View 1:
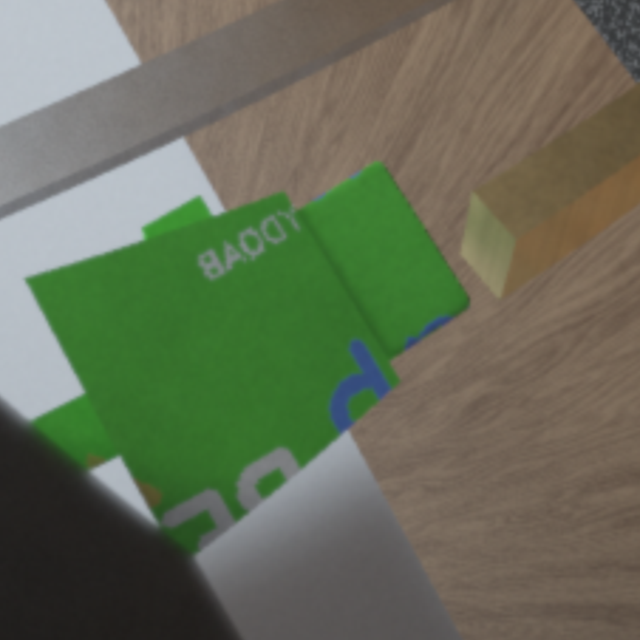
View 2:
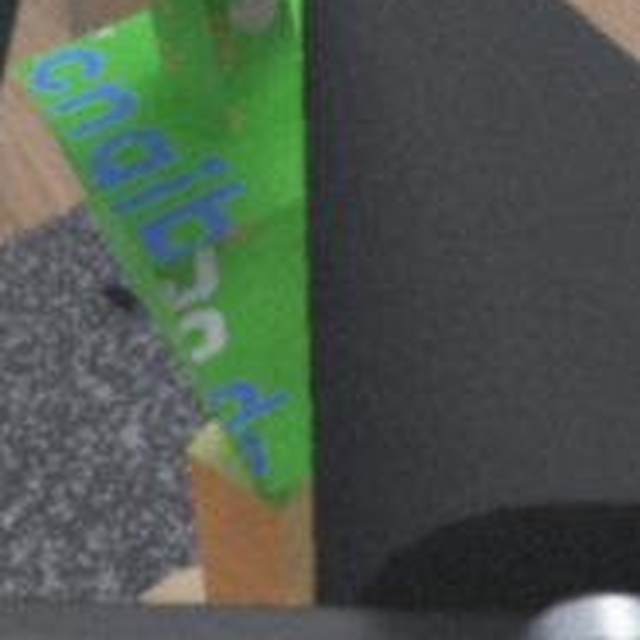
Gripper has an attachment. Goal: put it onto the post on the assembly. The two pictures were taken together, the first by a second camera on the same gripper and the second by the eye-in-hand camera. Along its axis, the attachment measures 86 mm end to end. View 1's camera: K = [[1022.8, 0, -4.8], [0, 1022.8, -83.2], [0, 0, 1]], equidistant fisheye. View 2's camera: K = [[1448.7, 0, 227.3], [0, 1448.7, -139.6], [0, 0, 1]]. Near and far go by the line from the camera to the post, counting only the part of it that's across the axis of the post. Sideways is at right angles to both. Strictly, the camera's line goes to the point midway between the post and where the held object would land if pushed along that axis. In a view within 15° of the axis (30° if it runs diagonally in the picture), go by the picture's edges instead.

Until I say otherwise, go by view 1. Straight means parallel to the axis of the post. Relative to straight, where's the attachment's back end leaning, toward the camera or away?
It's leaning away from the camera.
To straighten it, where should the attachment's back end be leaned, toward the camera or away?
It should be leaned toward the camera.
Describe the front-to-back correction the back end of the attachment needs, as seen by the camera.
Leaning toward the camera
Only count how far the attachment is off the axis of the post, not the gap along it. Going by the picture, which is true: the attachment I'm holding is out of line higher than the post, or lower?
higher
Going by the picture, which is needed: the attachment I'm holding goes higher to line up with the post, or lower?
lower
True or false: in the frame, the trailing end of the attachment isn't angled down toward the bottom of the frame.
False
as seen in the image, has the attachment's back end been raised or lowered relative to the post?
it's been lowered.
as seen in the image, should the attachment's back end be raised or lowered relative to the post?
it should be raised.
